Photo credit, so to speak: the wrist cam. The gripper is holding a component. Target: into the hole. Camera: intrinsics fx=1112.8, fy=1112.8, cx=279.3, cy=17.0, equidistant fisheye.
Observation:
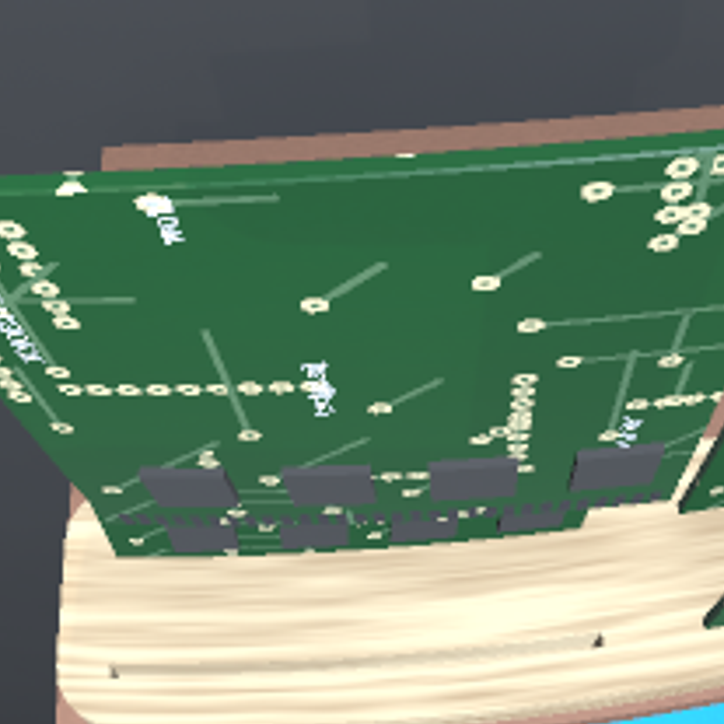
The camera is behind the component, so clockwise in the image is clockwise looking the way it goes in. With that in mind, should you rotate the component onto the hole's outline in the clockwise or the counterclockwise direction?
Rotate it in the counterclockwise direction.
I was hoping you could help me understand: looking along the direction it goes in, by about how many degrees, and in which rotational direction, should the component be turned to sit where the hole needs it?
4° counterclockwise
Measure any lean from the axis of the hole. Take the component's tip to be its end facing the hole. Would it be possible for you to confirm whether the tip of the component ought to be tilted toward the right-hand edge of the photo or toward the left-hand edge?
It ought to be tilted toward the left-hand edge.
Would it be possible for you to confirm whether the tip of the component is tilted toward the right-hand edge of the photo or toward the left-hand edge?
It is tilted toward the right-hand edge.
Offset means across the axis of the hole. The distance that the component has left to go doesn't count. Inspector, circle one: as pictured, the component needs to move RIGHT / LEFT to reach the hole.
Left
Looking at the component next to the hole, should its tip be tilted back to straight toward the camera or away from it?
Its tip should be tilted back toward the camera.
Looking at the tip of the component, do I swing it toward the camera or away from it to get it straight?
Toward
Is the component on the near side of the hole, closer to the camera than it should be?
No
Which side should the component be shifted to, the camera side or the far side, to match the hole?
The camera side, 10.3 mm.
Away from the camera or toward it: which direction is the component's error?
Away from the camera.
